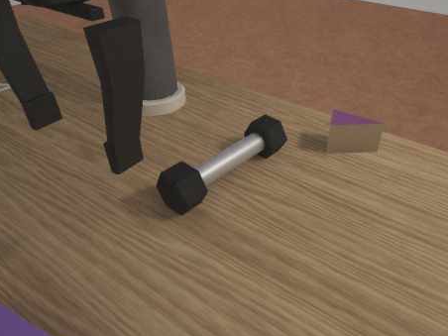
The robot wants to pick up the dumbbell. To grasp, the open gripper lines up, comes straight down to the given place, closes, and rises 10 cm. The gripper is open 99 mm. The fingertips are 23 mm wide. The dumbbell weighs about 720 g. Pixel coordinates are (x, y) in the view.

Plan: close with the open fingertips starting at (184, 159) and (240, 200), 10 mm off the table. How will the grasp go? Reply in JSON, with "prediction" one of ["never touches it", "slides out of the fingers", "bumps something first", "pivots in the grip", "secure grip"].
{"prediction": "secure grip"}
